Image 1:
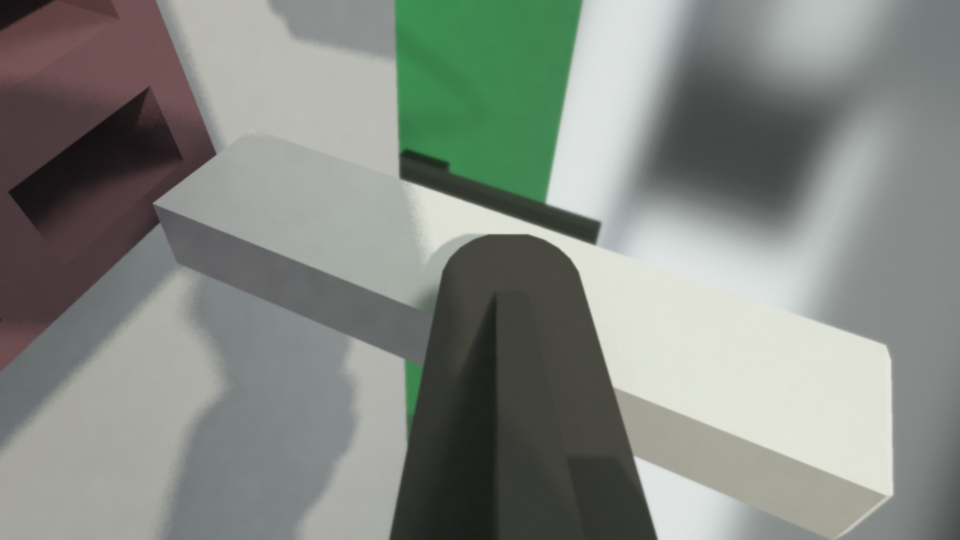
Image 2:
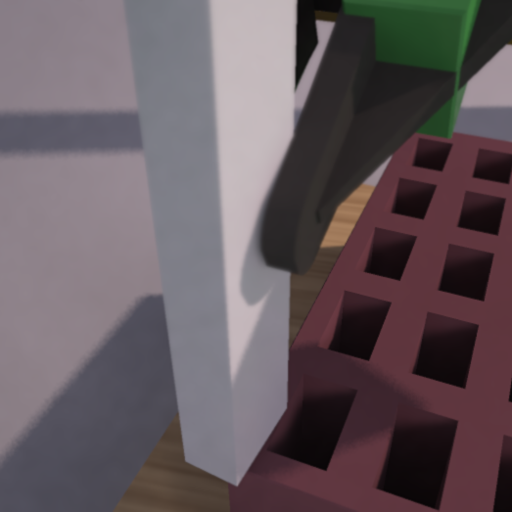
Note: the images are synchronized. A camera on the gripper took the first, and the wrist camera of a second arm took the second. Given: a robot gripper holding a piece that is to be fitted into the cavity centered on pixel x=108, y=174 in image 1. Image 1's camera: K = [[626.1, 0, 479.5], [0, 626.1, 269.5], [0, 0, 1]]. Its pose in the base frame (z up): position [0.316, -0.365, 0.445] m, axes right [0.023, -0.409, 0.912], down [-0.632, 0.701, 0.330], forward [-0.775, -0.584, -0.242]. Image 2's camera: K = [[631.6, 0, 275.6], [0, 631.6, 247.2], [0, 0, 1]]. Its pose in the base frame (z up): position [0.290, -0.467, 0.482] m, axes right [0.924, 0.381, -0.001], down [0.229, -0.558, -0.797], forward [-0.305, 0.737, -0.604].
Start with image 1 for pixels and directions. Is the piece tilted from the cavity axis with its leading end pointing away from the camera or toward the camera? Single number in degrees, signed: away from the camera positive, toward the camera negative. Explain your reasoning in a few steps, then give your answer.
If it were straight, the piece would be seen about 52° from end-on
It's seen about 51° from end-on
Its rear end leans 52 - 51 = 1° toward the camera, so its leading end points away from the camera
Answer: +1
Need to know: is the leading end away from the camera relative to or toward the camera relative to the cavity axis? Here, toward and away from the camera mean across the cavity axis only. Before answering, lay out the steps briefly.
Image 1: leading end at (209, 191), cavity at (108, 174)
Image 2: leading end at (238, 436), cavity at (314, 418)
Let g be the gap along the axis, d the offset away from image 1's camera, and s the offset downward in image 1
s ≈ -2.3 mm
In image 1 it looks 11.4 mm out along the axis: 0.7 g + 0.71 d + 0.01 s = 11.4
In image 2 it looks -13.1 mm across the axis (right is positive): -0.96 d - 0.29 s = -13.1
Solving: g = 1.8 mm, d = 14.3 mm
Answer: away
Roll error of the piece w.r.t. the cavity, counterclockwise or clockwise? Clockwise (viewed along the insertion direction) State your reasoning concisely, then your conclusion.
Across its leading end, its midline runs from (165, 227) to (249, 160)
Matched to the cavity, that would run from (167, 231) to (247, 155)
So it's rolled about 5° clockwise
Answer: clockwise
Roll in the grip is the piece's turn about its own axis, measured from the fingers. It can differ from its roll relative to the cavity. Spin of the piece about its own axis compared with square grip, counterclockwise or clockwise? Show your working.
Across its leading end, its midline runs from (165, 227) to (249, 160)
Square in the fingers, that would run from (167, 231) to (247, 155)
So it's rolled about 5° clockwise
Answer: clockwise
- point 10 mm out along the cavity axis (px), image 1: (179, 201)
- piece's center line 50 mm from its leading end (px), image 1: (563, 326)
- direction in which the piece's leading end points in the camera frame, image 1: [-0.91, -0.34, 0.25]
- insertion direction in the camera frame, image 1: [-0.91, -0.33, 0.24]
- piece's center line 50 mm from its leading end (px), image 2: (226, 193)
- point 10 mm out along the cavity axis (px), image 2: (316, 382)
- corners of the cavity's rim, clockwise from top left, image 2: (303, 373), (357, 390), (326, 471), (266, 450)
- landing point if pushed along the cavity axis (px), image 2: (238, 442)
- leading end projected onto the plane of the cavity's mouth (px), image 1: (199, 187)
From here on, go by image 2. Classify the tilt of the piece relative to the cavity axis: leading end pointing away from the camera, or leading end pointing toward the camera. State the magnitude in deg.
0 deg
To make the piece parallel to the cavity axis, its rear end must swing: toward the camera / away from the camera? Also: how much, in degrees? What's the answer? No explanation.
0 deg
